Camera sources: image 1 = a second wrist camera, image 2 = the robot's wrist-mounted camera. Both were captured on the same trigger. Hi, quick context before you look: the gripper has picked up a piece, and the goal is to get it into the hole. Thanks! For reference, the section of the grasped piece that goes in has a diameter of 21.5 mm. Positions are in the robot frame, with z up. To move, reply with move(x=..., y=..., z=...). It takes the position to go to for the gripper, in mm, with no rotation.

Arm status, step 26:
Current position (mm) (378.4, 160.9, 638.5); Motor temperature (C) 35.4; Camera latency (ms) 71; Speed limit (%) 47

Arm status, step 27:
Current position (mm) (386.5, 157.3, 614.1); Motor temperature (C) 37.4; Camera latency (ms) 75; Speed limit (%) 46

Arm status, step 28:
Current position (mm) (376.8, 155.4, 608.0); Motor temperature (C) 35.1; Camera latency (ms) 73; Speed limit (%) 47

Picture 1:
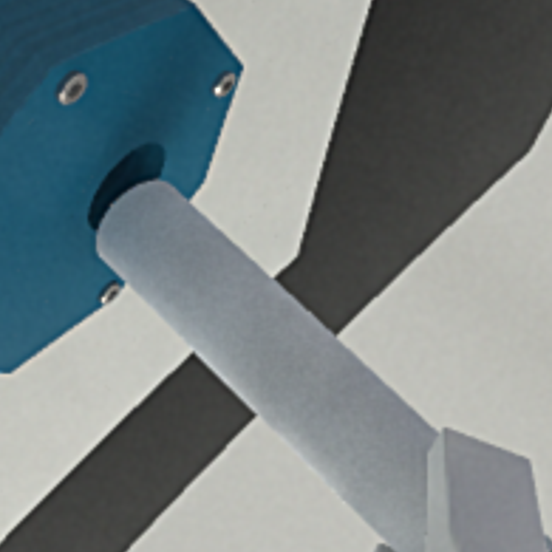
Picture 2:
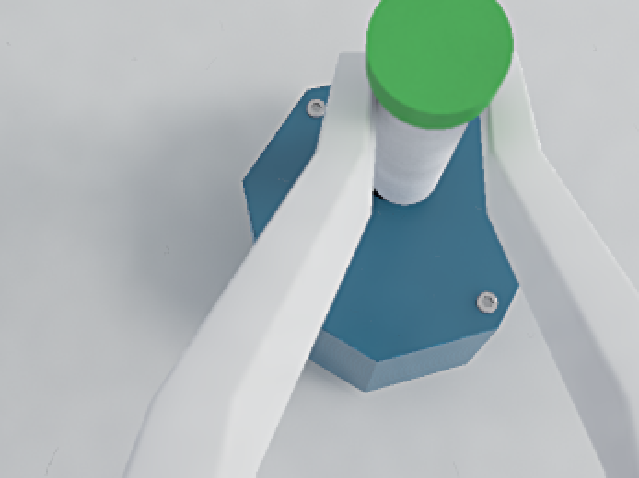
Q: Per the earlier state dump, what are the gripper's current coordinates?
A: (376.8, 155.4, 608.0)

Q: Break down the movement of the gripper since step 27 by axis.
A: (-9.7, -1.9, -6.1)
